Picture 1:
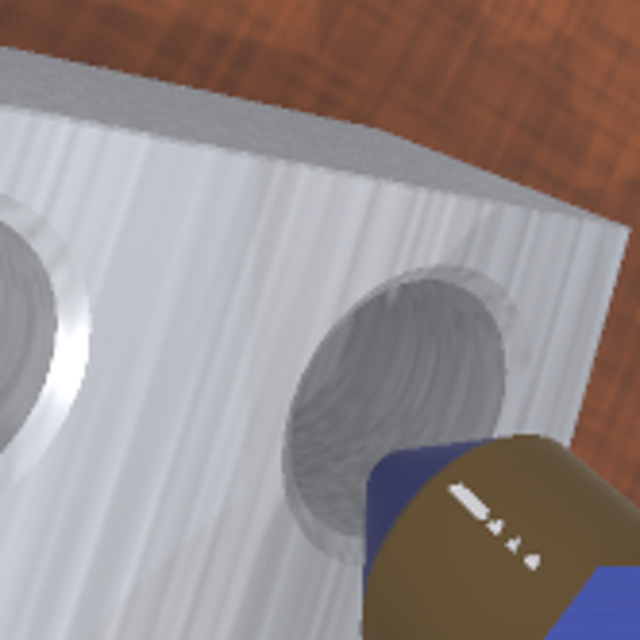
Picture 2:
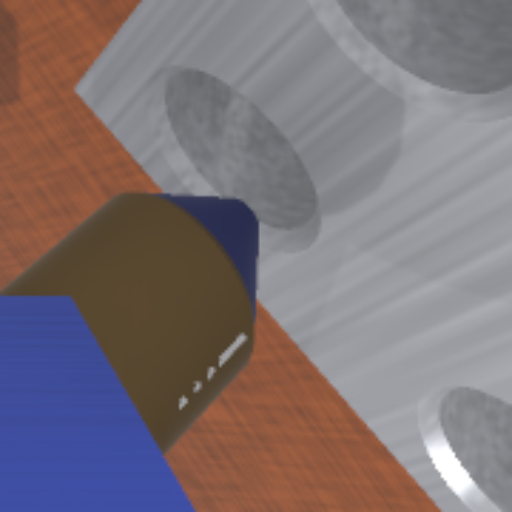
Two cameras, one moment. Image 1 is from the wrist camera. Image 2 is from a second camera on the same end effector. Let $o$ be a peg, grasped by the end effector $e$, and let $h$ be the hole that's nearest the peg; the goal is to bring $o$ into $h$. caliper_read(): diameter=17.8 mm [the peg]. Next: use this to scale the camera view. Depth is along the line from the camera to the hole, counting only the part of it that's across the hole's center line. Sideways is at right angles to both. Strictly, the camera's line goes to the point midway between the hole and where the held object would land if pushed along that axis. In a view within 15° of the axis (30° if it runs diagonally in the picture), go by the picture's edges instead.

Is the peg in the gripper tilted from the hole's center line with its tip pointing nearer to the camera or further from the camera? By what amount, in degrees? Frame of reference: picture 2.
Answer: 10° further
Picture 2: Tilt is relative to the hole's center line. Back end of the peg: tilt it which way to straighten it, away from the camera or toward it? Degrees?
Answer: Away from the camera, 10°
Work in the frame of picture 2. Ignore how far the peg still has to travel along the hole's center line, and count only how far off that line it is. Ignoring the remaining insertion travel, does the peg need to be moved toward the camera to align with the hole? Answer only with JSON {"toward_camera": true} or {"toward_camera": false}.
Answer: {"toward_camera": false}
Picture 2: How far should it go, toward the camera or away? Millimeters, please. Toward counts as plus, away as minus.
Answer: -2.8 mm
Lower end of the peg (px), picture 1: (391, 477)
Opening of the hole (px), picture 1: (414, 414)
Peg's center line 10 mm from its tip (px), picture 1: (473, 556)
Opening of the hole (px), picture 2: (228, 159)
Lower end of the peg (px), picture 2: (241, 218)
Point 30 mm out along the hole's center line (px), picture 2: (15, 382)
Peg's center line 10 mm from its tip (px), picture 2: (176, 280)
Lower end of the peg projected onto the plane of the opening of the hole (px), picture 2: (271, 184)
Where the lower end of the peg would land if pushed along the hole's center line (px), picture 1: (354, 453)
